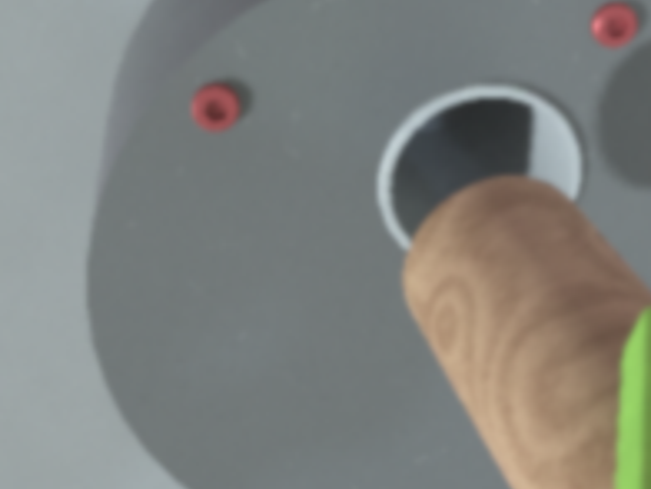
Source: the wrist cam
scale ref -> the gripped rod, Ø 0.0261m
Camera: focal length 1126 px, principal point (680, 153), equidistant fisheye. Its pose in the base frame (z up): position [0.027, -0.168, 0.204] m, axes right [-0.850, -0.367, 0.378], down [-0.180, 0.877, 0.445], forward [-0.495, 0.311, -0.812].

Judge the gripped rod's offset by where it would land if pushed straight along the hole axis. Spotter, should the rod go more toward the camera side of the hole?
No

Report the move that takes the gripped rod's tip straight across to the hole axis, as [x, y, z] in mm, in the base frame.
[-4.2, 0.1, 0.0]

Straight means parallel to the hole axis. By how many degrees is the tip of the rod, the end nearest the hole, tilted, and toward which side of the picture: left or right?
6° to the left

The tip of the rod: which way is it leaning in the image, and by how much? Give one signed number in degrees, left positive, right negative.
6°

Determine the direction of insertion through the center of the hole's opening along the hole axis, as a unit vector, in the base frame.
[0.00, 0.00, -1.00]

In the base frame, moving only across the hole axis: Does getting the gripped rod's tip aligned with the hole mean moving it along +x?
no

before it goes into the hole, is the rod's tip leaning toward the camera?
yes

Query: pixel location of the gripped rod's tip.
(497, 263)

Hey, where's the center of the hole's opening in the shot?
(483, 183)

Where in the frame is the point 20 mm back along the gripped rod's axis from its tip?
(558, 349)

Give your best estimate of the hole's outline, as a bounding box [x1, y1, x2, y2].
[389, 96, 573, 264]

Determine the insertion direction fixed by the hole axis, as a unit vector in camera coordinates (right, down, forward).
[-0.38, -0.45, 0.81]

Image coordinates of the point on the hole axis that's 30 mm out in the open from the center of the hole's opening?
(537, 291)

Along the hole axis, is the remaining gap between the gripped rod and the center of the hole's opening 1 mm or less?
no

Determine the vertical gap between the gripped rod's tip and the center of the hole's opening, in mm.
24.3

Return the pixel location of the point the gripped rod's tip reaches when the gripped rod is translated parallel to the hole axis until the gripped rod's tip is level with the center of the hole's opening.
(458, 178)

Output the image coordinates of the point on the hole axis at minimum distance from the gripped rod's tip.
(525, 268)
